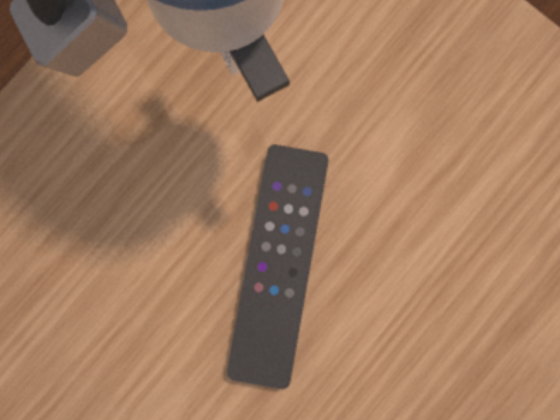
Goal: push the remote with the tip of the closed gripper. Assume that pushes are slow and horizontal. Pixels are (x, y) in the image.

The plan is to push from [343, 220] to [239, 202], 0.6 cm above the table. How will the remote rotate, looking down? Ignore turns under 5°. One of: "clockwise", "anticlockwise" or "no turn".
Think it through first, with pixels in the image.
In the image, it goes mostly left.
The center of mass is at [278, 265].
The push's line passes above the center of mass.
Pushing left, above the center of mass, turns it counterclockwise.
Answer: anticlockwise
